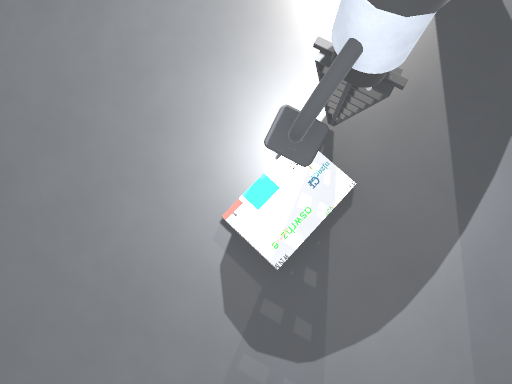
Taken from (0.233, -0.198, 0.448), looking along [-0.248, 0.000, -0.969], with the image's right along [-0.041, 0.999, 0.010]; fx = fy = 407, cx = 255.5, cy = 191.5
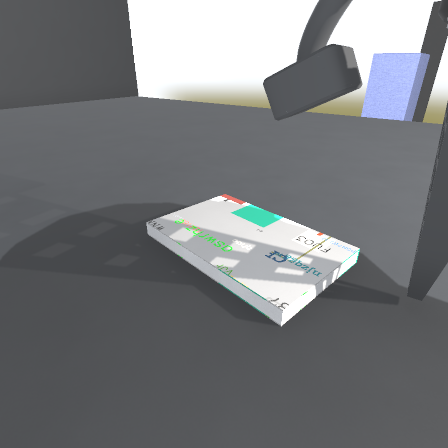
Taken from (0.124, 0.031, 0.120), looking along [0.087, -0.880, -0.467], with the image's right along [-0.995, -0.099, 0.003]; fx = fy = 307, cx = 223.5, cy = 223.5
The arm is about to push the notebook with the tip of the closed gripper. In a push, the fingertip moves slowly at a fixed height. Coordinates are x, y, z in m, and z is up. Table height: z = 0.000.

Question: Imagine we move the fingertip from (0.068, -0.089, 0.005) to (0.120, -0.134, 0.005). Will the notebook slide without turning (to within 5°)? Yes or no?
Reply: No
